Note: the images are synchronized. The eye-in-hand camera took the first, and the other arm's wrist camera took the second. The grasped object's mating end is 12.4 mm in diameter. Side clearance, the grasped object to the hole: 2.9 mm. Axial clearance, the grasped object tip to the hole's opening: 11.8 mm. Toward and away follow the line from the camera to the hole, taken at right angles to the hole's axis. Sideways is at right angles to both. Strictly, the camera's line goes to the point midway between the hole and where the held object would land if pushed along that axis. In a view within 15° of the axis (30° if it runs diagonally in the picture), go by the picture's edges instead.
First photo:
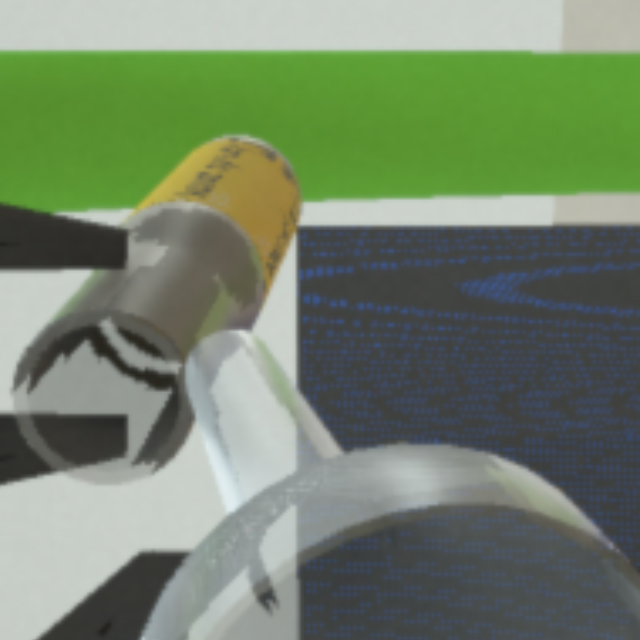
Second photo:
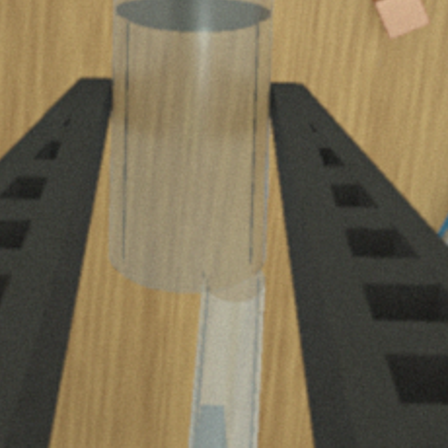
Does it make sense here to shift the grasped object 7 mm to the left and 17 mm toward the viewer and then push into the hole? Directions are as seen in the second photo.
Not yet. Swing the grasped object's back end 17° toward the viewer, pivoting on its leading end. Then make that move, and guide it straight in.
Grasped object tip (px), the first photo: (229, 372)
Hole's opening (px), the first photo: (103, 399)
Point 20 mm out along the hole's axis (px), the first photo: (63, 458)
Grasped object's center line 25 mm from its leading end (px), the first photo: (271, 454)
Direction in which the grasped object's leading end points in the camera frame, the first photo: [-0.27, -0.21, 0.94]
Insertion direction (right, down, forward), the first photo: [0.02, -0.19, 0.98]
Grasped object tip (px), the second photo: (233, 278)
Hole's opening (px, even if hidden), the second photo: (187, 254)
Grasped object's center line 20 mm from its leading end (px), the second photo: (227, 371)
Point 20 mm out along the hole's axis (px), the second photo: (183, 391)
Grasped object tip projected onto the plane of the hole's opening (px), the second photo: (235, 206)
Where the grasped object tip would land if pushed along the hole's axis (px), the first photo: (243, 342)

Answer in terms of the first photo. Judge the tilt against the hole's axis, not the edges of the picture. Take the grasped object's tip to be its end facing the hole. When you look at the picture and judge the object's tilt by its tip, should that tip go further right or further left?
The tip should go further right.

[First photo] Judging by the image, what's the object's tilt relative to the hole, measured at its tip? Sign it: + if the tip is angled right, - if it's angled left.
-15°
